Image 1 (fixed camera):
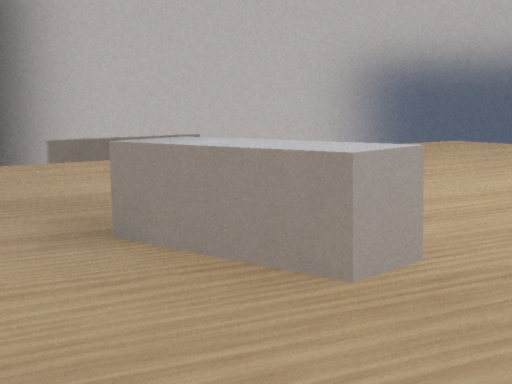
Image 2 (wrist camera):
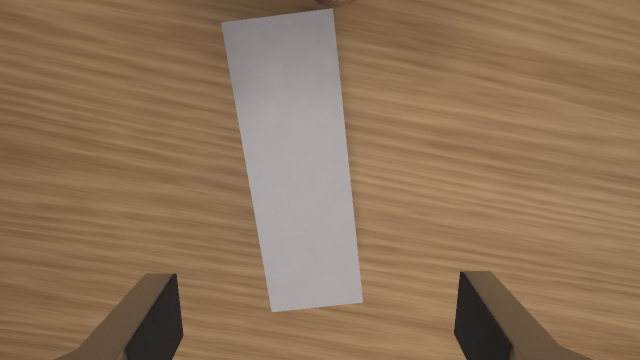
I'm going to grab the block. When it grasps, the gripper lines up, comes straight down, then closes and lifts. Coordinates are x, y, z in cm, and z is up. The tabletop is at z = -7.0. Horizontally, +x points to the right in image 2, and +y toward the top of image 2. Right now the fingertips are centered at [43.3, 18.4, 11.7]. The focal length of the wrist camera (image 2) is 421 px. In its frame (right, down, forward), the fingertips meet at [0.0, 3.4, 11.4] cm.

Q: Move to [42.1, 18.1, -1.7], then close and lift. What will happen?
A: It's held firmly, and lifts cleanly.

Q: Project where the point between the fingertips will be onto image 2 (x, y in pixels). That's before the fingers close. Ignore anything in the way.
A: [297, 177]

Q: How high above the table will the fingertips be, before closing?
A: 5.3 cm

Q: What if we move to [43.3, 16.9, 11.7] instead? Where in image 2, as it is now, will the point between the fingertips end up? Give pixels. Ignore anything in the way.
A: [318, 351]

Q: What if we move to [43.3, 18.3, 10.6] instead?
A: [318, 284]

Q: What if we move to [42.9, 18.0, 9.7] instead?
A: [306, 281]

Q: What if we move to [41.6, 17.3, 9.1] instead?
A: [268, 288]
